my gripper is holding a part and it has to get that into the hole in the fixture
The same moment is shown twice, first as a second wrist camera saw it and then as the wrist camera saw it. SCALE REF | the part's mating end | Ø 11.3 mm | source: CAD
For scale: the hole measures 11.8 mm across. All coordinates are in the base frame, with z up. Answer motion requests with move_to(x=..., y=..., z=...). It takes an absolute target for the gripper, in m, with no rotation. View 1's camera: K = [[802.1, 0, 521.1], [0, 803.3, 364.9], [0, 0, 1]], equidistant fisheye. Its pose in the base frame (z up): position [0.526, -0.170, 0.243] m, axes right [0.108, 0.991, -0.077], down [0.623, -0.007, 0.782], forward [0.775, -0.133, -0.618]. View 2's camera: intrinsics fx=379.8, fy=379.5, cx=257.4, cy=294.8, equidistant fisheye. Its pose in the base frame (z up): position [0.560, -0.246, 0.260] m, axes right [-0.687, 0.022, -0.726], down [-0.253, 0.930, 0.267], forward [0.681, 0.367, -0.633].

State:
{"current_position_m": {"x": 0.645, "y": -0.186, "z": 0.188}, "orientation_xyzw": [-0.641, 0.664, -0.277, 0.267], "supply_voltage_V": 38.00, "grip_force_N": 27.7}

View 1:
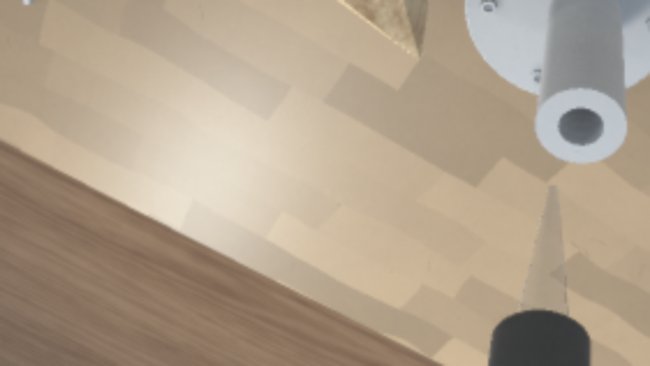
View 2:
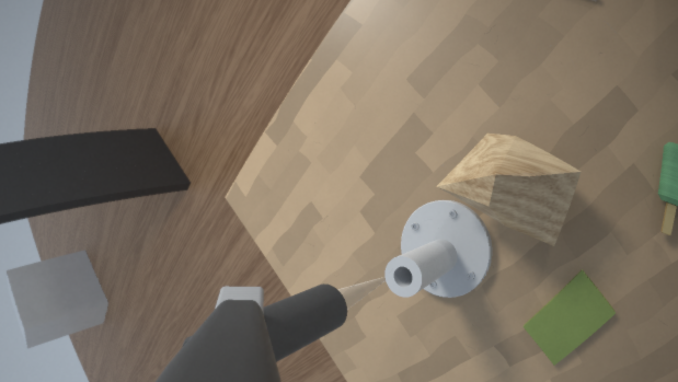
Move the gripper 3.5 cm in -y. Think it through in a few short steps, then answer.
Now at {"x": 0.645, "y": -0.186, "z": 0.188}
Move by {"x": 0.000, "y": -0.035, "z": 0.000}
x: 0.645 + 0.000 = 0.645
y: -0.186 - 0.035 = -0.221
z: 0.188 + 0.000 = 0.188
=> move_to(x=0.645, y=-0.221, z=0.188)

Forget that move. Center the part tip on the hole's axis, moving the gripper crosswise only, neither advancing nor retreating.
move_to(x=0.647, y=-0.180, z=0.188)

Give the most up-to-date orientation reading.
[-0.641, 0.664, -0.277, 0.267]
